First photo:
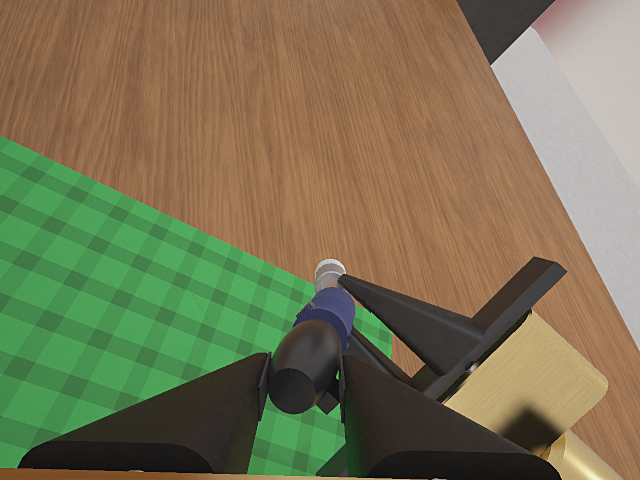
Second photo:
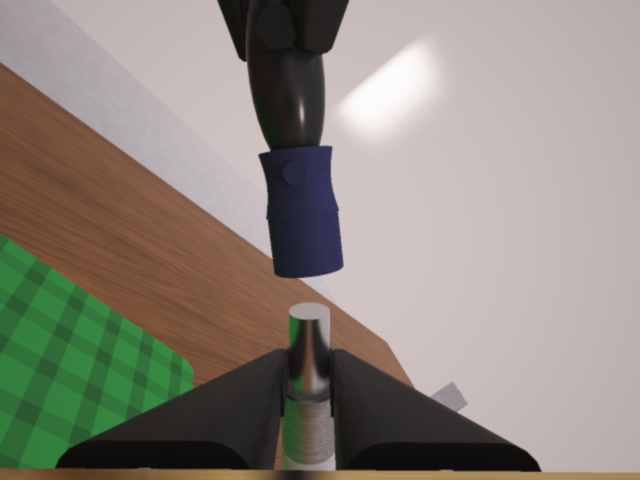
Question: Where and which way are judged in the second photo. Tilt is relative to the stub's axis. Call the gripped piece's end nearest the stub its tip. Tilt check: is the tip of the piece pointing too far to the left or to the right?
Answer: right
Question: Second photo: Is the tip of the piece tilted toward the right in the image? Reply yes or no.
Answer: yes
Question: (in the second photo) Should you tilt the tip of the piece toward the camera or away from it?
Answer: away
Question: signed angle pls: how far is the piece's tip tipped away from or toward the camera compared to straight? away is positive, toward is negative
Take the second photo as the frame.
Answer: -8°
